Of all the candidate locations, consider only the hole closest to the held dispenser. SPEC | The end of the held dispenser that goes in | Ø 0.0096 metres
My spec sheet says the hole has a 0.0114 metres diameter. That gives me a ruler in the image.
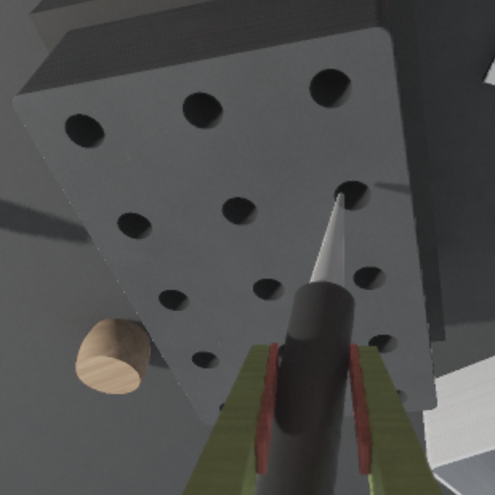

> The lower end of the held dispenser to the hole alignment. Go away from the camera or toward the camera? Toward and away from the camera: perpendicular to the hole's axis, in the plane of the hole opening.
away

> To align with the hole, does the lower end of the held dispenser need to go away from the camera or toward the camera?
away

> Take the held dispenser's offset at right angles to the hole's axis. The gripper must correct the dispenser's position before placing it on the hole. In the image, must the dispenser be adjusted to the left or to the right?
To the right

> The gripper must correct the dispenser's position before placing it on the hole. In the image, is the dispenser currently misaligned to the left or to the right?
To the left
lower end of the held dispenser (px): (341, 195)
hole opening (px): (352, 195)
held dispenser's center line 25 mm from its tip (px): (332, 253)
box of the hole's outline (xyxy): [334, 180, 371, 210]
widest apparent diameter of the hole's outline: 37 px
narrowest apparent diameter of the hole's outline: 30 px
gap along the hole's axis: 8.1 mm
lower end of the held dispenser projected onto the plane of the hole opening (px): (341, 179)
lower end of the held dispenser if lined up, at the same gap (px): (352, 212)
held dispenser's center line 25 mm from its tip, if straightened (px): (340, 254)
